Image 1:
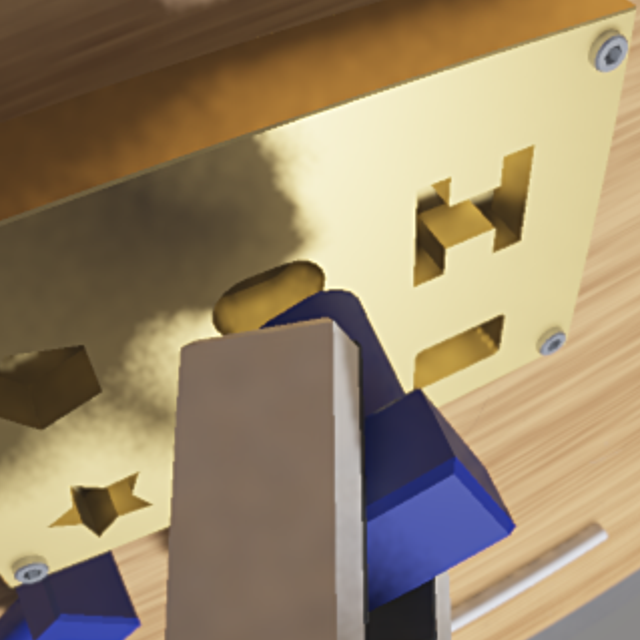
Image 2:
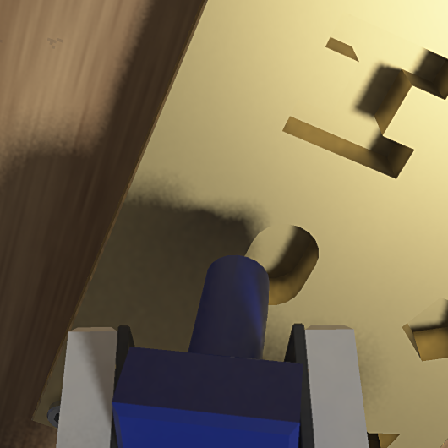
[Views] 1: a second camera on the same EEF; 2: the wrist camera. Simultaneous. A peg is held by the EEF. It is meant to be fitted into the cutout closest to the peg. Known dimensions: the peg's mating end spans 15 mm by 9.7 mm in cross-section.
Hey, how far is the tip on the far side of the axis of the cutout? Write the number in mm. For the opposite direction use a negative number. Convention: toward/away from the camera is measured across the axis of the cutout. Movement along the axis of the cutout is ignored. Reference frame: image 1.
-7.0

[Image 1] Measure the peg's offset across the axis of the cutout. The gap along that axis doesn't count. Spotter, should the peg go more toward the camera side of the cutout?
No

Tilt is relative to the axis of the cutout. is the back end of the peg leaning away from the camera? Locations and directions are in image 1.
no

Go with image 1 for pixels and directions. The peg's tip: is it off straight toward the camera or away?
Away, by 5°.

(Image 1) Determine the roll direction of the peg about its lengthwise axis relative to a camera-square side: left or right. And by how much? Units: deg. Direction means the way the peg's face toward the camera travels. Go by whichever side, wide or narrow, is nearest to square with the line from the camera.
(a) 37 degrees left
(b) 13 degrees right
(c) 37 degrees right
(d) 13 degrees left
d

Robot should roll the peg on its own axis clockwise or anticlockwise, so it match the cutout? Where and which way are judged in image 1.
clockwise

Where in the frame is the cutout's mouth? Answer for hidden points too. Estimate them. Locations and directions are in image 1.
[269, 300]

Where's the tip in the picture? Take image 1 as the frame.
[306, 329]

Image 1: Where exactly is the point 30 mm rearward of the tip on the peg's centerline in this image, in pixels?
[393, 533]

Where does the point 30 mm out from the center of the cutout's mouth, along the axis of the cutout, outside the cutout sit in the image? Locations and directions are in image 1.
[374, 468]

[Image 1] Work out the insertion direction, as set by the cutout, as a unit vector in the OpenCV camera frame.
[-0.45, -0.60, 0.67]

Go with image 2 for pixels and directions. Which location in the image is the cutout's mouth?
[277, 265]

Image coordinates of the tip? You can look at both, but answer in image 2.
[237, 292]

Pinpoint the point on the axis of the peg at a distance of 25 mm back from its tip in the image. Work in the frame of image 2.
[214, 425]

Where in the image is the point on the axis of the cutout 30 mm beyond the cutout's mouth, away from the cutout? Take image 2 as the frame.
[284, 387]

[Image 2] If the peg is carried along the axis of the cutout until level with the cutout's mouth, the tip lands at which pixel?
[238, 250]

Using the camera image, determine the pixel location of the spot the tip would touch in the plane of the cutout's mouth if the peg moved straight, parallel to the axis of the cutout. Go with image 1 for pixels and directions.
[265, 263]

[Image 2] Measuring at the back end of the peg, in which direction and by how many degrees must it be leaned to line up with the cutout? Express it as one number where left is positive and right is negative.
-6°

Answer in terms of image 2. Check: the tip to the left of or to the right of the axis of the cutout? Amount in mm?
left, 6.5 mm

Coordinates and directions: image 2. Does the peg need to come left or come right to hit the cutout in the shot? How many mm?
Right, 6.5 mm
